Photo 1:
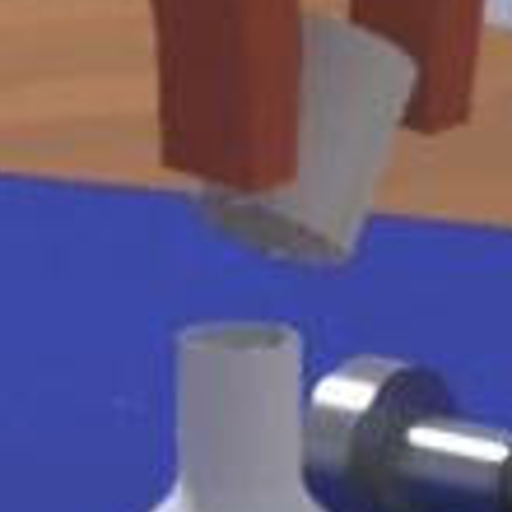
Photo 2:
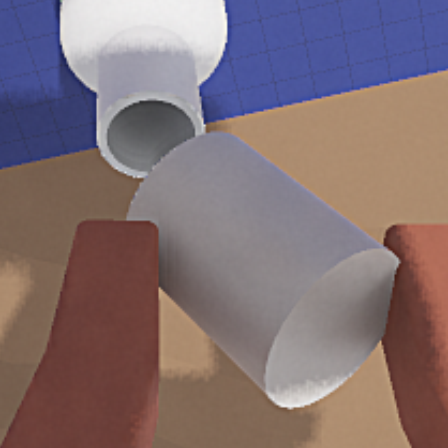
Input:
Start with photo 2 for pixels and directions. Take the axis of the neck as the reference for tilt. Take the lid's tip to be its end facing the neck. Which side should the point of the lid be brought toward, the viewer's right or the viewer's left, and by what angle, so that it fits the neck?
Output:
The viewer's right, 33°
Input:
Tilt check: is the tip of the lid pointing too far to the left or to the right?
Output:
left
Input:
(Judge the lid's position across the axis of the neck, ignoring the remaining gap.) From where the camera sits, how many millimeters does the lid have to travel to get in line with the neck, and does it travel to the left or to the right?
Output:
3.8 mm, to the left
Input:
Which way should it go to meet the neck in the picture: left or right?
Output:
Left
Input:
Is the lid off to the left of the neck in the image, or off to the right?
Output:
It's off to the right.
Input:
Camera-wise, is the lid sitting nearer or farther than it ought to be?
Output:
farther
